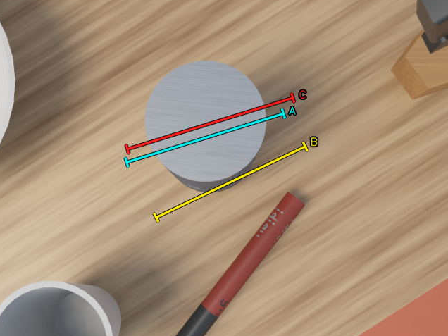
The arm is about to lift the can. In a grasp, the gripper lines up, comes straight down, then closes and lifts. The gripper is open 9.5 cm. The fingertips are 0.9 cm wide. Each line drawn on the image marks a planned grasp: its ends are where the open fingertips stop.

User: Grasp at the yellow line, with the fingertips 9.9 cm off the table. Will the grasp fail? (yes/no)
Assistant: yes
